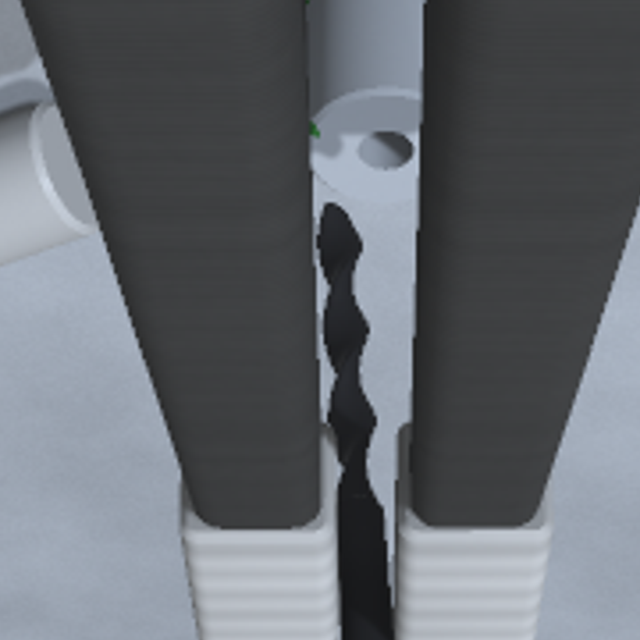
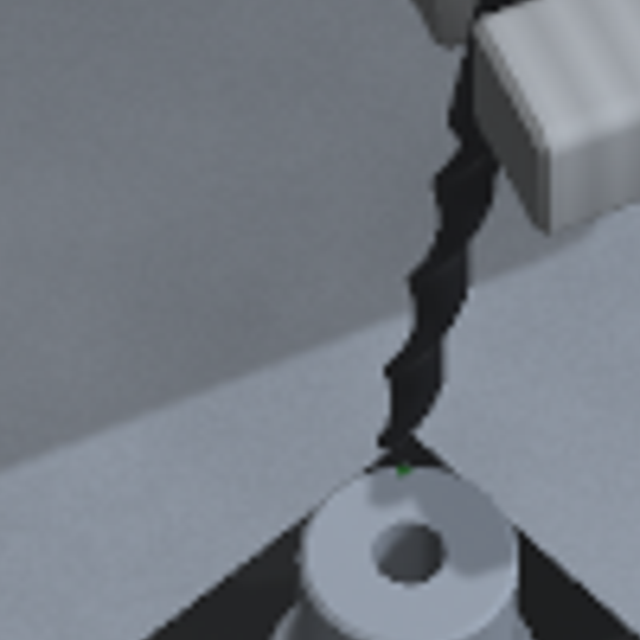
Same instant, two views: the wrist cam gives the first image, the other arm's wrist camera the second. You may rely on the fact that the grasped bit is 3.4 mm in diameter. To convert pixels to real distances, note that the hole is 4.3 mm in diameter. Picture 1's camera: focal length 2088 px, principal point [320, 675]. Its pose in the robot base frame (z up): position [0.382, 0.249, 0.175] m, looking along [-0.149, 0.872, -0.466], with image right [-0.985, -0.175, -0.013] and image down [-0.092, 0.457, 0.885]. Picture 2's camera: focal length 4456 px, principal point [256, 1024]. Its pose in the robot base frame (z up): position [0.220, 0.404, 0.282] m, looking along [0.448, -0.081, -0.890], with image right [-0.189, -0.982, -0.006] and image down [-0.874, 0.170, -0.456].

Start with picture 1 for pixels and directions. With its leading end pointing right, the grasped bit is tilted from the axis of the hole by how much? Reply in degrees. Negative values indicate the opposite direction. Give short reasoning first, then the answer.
Leading end at [338, 217]
30 mm back along its center line: [360, 532]
If it were straight, that would be at [334, 561]
The difference has a component of 26.1 px right
At about 14.81 px/mm, that's 26.1 / 14.81 = 1.8 mm
Its tail end leans asin(1.8 / 30) = 3° that way, so its leading end points left
=> -3

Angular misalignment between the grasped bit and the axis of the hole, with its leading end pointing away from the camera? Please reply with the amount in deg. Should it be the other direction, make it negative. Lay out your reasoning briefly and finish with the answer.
Leading end at [338, 217]
30 mm back along its center line: [360, 532]
If it were straight, that would be at [334, 561]
The difference has a component of 25.7 px closer to the camera
At about 7.71 px/mm, that's 25.7 / 7.71 = 3.3 mm
Its tail end leans asin(3.3 / 30) = 6° that way, so its leading end points farther from the camera
=> 6
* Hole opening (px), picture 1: [385, 150]
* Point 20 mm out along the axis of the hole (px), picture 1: [386, 363]
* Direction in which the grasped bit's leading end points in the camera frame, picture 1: [-0.04, -0.83, 0.56]
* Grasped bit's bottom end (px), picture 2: [398, 431]
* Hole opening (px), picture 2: [409, 553]
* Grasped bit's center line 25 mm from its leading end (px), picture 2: [469, 161]
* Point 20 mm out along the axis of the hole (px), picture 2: [418, 348]
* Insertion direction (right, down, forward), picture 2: [0.01, 0.46, 0.89]
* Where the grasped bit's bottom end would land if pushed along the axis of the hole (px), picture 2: [395, 501]
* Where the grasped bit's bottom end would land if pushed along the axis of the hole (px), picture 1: [338, 144]
